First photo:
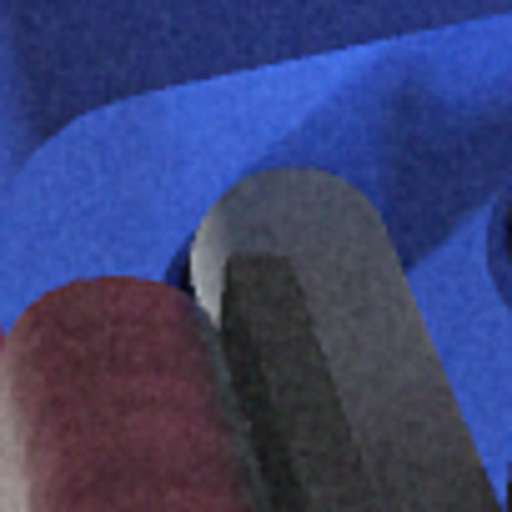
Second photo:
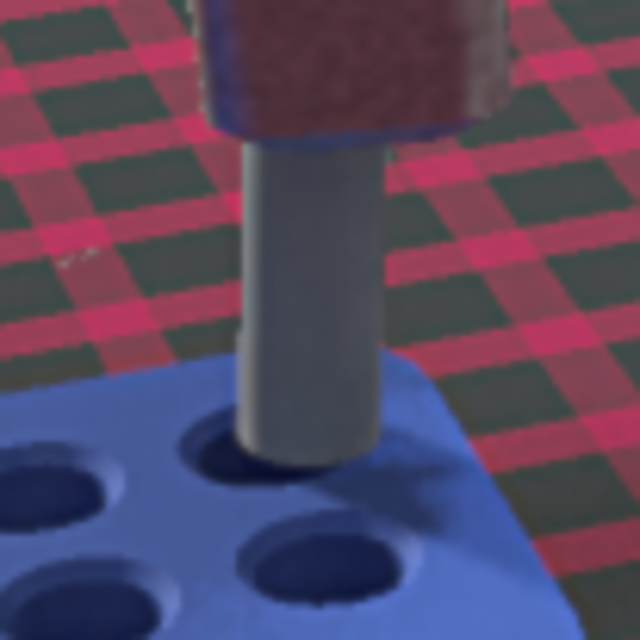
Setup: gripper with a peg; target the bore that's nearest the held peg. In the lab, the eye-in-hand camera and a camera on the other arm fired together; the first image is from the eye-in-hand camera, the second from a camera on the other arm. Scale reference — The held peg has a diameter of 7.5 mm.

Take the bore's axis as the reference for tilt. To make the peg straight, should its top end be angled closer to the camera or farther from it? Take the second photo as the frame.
It should be angled closer to the camera.
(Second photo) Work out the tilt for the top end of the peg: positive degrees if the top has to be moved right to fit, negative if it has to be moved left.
-5°
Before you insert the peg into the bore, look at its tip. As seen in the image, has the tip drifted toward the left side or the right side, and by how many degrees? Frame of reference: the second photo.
The left side, 5 degrees
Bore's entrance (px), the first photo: (283,310)
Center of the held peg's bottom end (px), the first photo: (291,261)
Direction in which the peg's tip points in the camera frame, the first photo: [0.01, -0.20, 0.98]
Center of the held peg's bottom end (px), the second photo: (310,433)
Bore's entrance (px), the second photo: (267,443)
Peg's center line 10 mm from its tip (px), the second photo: (312,263)
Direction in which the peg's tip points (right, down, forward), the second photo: [-0.03, 0.92, 0.40]
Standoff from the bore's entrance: 0 mm
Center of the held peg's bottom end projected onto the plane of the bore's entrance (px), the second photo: (310,441)
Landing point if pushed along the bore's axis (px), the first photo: (289,255)
